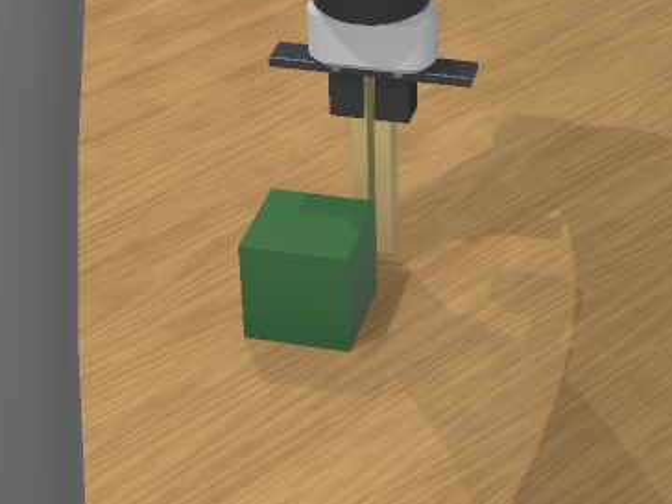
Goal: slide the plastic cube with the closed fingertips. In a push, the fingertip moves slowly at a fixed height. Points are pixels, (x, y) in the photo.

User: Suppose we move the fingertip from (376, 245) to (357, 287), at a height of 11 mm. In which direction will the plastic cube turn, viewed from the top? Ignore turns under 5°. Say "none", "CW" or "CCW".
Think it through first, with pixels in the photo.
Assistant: In the photo, it goes mostly down.
The center of mass is at (310, 269). Projected to the push's height, it's at (311, 297).
The push's line passes right of the center of mass.
Pushing down, right of the center of mass, turns it clockwise.
Answer: CW
